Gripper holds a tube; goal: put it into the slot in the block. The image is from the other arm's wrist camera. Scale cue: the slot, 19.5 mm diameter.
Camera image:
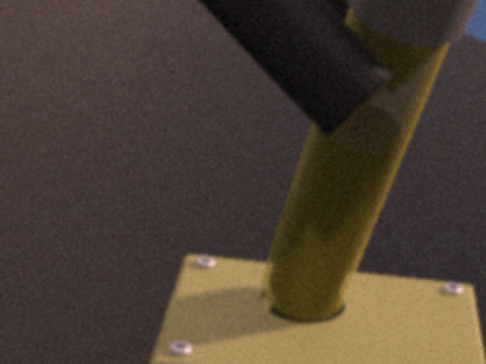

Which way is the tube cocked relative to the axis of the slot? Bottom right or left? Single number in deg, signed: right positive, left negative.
-10
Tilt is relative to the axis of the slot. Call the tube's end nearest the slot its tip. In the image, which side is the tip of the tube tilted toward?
Left
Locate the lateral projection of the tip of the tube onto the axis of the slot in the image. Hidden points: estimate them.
(304, 289)
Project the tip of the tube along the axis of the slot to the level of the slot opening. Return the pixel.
(300, 302)
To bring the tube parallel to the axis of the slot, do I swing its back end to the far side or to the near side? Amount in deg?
18 deg to the far side
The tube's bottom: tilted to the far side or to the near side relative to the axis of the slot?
Far side
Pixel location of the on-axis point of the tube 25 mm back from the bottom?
(330, 213)
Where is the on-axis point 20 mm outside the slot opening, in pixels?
(311, 222)
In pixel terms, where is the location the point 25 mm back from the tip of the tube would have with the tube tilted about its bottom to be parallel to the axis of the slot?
(312, 189)
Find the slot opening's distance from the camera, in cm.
25.7 cm
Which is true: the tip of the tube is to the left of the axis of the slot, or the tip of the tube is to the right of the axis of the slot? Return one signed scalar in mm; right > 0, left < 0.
-0.6
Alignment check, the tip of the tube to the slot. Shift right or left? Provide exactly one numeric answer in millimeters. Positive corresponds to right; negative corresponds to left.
0.6
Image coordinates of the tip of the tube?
(301, 290)
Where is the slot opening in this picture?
(303, 301)
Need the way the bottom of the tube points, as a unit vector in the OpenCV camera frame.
[-0.29, 0.67, 0.69]
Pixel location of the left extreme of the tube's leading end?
(264, 282)
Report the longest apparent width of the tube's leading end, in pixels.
75
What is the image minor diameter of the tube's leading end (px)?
54
